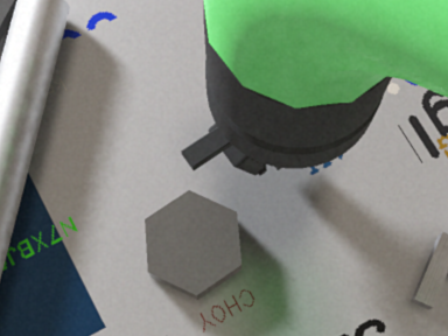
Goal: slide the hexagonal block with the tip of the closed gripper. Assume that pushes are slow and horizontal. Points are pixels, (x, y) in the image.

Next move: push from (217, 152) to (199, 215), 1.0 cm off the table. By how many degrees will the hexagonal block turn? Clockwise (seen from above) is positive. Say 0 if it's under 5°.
0
